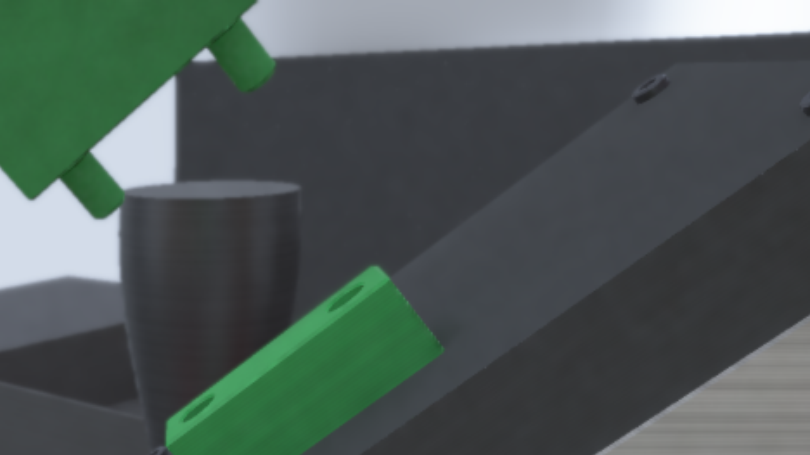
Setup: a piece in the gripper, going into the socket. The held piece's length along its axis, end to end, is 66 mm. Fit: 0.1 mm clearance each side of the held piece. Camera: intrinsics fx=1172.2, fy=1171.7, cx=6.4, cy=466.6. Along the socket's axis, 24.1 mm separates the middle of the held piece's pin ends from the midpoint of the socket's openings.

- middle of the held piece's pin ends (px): (185, 146)
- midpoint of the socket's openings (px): (268, 354)
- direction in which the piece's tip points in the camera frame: [0.67, 0.67, 0.33]
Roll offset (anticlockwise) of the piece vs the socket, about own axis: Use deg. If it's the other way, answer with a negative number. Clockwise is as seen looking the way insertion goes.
1
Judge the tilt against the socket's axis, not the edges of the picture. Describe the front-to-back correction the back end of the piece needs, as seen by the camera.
Leaning away from the camera
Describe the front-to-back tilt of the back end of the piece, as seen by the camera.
Leaning toward the camera
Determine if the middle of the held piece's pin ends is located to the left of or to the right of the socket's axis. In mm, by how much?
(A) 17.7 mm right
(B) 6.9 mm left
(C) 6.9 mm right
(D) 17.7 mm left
C
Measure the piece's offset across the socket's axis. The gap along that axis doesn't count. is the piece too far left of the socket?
no
